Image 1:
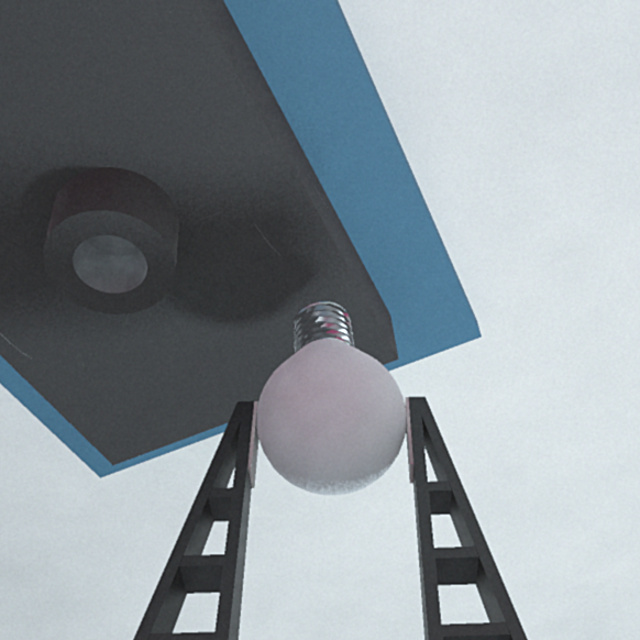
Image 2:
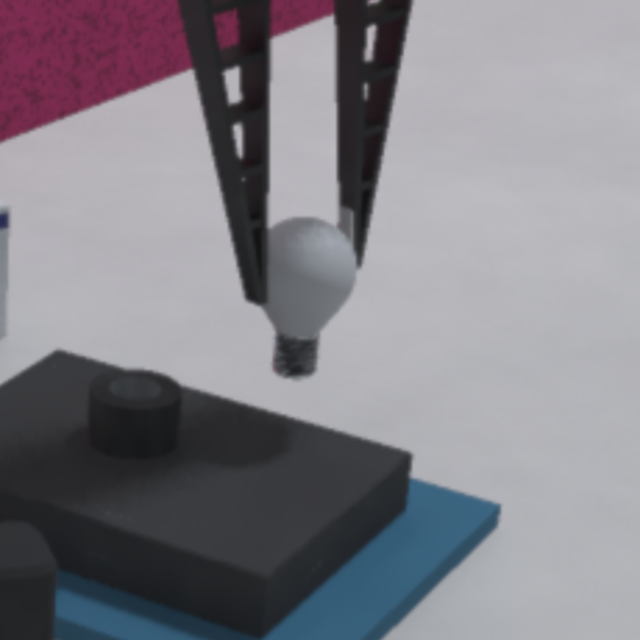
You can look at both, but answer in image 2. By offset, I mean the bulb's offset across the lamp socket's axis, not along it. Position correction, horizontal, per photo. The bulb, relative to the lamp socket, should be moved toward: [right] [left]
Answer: Left
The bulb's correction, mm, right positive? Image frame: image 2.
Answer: -40.3 mm
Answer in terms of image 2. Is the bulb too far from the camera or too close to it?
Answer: Too far from the camera, by 13.1 mm.
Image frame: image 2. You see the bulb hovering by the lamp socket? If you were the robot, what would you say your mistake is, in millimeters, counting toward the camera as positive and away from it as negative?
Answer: -13.1 mm
